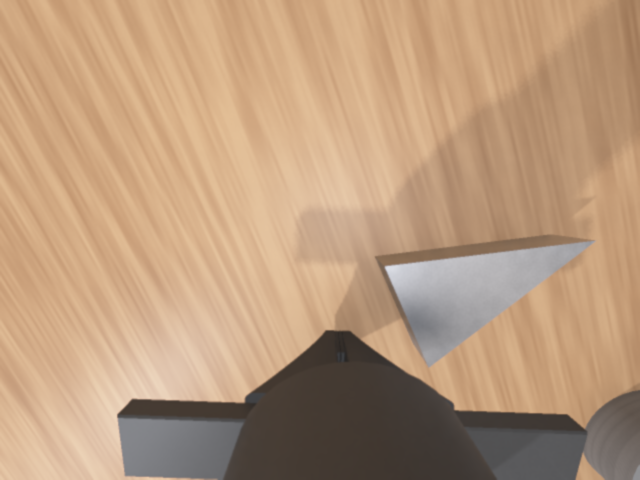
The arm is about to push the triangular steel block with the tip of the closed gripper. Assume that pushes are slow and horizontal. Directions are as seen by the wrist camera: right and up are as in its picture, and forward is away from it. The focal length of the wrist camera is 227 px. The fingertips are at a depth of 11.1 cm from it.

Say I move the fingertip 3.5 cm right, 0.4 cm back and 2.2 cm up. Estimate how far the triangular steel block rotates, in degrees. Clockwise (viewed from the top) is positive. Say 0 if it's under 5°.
0
